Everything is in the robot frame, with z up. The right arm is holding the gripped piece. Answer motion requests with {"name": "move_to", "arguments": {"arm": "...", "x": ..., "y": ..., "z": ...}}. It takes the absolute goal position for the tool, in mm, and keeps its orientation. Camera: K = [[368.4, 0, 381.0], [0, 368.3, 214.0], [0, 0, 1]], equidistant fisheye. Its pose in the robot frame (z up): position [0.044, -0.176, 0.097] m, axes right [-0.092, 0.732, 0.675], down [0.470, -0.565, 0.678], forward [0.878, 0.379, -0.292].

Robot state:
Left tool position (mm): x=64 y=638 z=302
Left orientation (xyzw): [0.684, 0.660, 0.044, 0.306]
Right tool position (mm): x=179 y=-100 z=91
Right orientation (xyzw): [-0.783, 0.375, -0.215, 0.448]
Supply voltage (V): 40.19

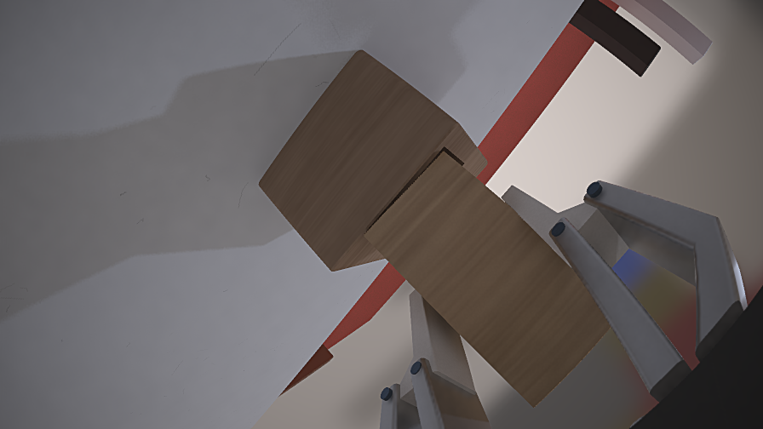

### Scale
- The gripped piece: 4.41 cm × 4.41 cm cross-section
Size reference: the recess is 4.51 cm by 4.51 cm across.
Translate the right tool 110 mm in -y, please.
{"name": "move_to", "arguments": {"arm": "right", "x": 179, "y": -210, "z": 91}}
